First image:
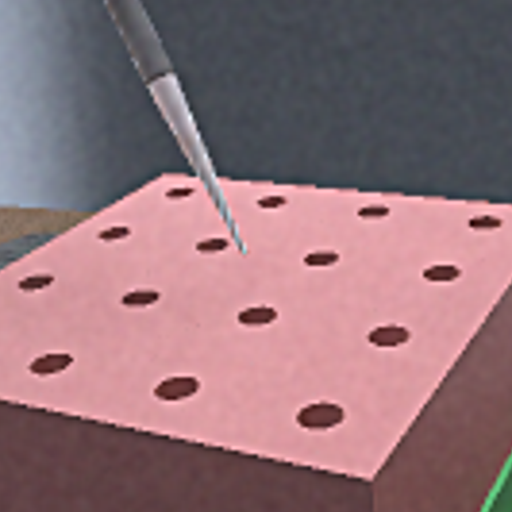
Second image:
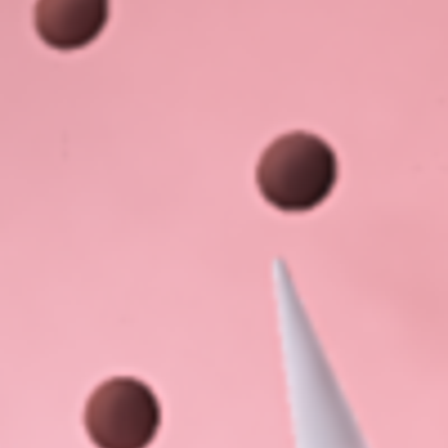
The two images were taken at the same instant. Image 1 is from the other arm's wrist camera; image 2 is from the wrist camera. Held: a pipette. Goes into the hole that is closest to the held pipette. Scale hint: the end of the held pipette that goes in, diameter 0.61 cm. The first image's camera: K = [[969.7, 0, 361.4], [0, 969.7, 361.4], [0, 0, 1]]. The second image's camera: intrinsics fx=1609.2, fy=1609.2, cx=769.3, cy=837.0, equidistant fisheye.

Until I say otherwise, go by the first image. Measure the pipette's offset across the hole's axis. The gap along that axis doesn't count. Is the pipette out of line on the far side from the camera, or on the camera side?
On the far side from the camera, 9.5 mm.
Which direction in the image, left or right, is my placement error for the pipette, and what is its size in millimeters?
Left, 0.7 mm
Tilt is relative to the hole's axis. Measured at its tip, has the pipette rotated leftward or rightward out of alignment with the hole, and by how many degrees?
Rightward, 18°
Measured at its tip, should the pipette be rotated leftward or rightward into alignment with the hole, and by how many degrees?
Leftward, 18°
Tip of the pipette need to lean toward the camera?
No
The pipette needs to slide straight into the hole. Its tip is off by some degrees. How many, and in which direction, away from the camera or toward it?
27 degrees, toward the camera.
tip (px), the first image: x=245, y=255
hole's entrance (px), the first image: x=257, y=316
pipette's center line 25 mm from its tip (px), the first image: x=193, y=147
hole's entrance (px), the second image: x=296, y=171
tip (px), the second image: x=278, y=262
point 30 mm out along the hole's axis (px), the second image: x=234, y=137
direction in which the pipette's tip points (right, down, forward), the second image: [-0.36, -0.69, 0.63]
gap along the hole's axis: 9.9 mm
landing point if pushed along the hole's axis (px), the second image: x=296, y=266
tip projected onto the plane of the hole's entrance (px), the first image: x=251, y=297
